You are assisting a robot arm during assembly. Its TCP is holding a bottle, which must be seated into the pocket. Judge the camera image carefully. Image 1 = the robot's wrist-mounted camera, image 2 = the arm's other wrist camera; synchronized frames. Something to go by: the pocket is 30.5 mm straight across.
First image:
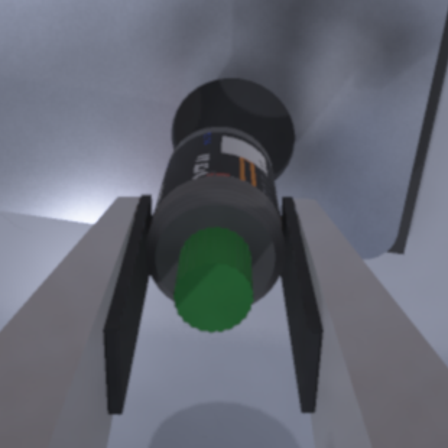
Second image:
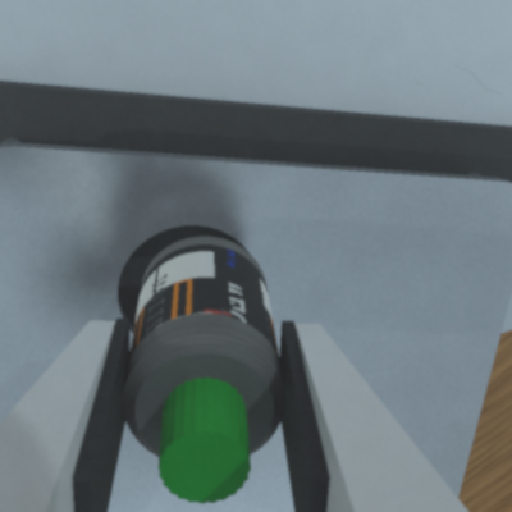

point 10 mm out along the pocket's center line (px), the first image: (228,153)
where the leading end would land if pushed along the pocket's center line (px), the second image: (199,269)
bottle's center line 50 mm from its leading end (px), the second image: (204,461)
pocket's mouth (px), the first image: (232,138)
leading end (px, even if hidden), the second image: (204,289)

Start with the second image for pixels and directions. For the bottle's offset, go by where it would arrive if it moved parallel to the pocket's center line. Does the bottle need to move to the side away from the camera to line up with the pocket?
Yes
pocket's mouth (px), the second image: (190,292)
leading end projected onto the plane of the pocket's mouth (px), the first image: (225,157)
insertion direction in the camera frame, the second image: [-0.17, -0.36, 0.92]

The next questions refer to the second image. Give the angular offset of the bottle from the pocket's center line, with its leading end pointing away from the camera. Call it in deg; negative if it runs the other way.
-2

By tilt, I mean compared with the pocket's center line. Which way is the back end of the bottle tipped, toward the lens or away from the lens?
Away from the lens
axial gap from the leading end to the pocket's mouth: 10 mm
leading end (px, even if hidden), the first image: (219,174)
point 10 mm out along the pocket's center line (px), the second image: (194,313)

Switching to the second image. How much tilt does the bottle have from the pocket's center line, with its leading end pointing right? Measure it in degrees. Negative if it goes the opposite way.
7

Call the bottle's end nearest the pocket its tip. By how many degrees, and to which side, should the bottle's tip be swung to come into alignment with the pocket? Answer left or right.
7 degrees, left
